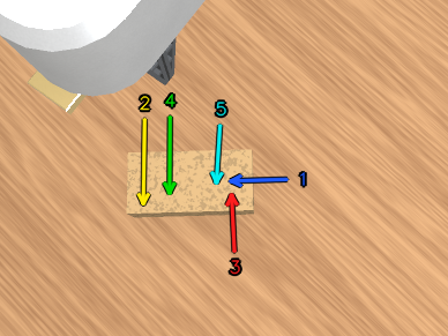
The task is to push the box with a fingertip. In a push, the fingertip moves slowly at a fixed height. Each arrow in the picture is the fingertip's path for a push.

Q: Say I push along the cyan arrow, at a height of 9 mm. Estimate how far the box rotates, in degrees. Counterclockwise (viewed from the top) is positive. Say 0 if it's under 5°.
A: -26
